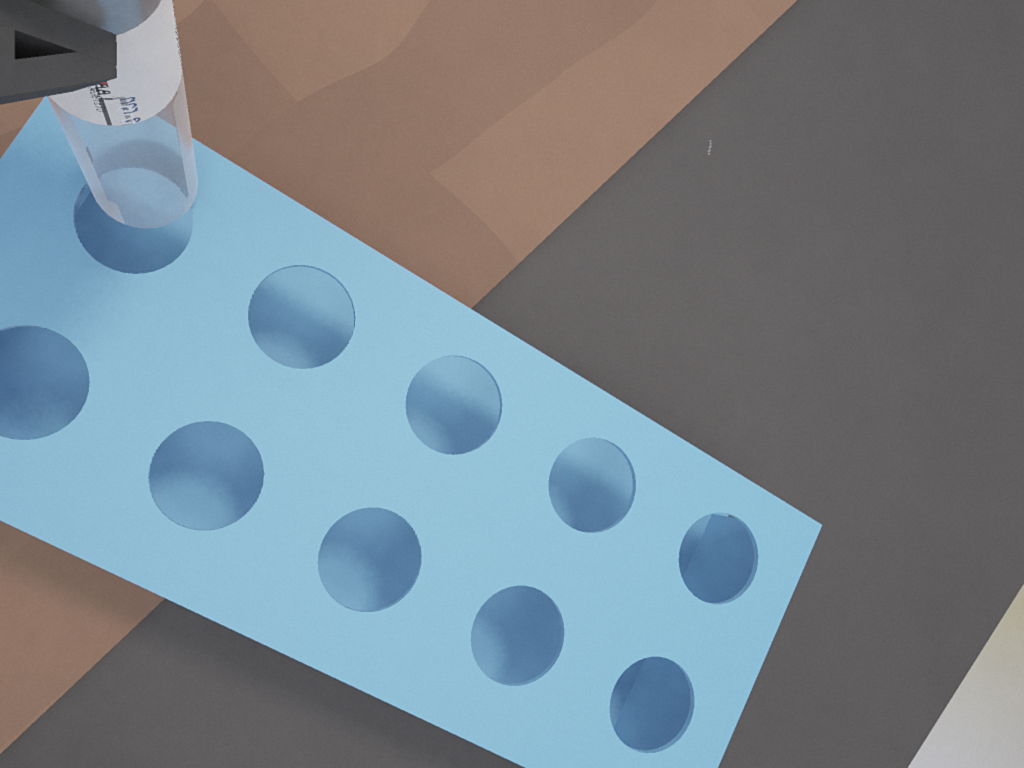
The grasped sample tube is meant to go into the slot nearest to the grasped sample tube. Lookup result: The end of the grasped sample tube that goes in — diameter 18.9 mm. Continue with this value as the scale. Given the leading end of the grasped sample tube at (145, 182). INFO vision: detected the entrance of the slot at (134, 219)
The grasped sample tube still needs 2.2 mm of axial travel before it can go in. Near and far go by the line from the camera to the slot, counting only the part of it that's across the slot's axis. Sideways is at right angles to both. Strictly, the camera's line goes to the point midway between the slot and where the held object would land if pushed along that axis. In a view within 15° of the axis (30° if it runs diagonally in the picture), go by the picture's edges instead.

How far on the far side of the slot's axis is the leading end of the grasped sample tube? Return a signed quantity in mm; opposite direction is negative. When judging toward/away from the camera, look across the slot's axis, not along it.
+5.5

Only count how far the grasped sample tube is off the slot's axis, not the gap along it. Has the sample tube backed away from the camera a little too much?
Yes

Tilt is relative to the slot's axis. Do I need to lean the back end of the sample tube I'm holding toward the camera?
Yes.

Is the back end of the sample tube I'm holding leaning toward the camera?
No.
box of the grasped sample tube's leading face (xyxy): [96, 139, 192, 225]
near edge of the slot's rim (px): (155, 270)
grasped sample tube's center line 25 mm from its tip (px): (128, 124)
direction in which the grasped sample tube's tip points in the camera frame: [-0.29, 0.15, 0.94]
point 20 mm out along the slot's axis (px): (120, 190)
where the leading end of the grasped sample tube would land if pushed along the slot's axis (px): (146, 185)
